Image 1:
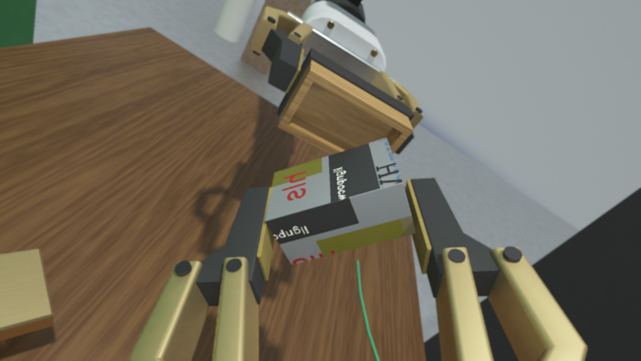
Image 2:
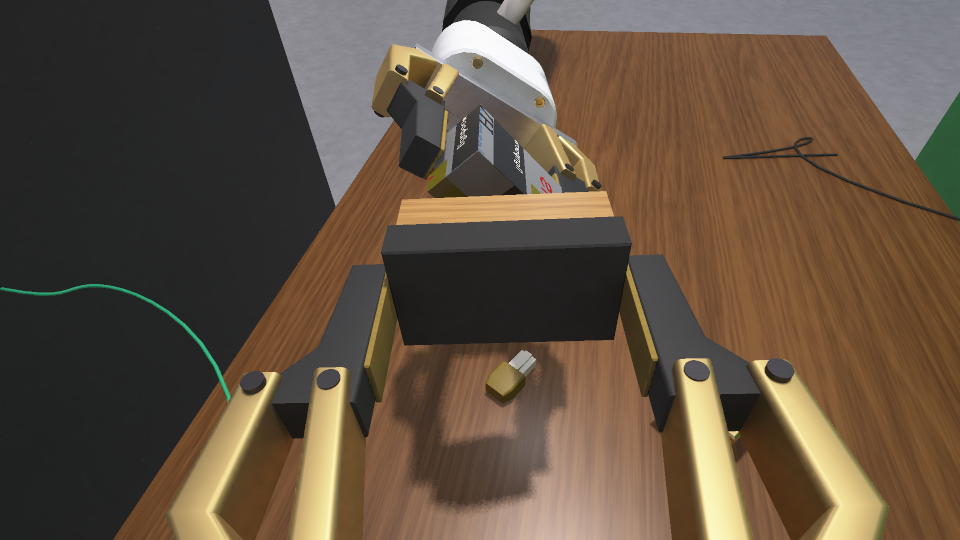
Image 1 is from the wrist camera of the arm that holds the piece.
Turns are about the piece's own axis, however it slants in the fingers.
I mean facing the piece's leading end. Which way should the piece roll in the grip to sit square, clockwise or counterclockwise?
counterclockwise

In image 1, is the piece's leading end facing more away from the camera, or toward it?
away

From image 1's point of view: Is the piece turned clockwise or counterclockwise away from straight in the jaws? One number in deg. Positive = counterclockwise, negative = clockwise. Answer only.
15.4

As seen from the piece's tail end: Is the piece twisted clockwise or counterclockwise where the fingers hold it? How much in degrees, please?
15.4° counterclockwise

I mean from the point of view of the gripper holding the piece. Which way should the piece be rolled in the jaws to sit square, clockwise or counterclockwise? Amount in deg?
15.4° clockwise
